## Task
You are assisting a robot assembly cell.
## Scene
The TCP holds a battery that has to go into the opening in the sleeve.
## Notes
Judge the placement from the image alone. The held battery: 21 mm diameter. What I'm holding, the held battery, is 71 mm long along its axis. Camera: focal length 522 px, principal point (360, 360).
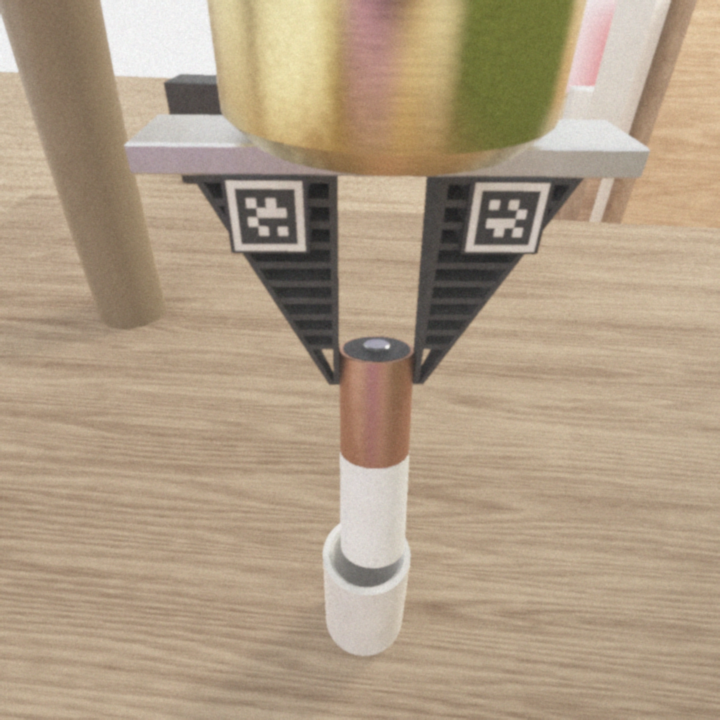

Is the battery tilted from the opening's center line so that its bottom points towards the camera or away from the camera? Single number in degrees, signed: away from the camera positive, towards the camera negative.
-15
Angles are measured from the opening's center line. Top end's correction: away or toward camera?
toward
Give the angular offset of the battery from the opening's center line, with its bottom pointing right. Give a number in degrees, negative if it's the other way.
1
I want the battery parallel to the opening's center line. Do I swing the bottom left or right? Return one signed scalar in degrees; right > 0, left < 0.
-1
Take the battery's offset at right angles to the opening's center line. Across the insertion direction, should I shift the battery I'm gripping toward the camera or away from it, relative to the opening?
I should shift it away from the camera.
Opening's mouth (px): (366, 552)
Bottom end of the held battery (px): (372, 544)
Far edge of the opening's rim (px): (368, 523)
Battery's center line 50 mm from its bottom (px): (375, 411)
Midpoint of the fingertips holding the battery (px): (375, 379)
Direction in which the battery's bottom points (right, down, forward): [-0.01, 0.92, 0.39]
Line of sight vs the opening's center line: 32°
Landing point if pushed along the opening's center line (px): (371, 557)
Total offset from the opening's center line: 0.2 cm
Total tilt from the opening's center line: 15°
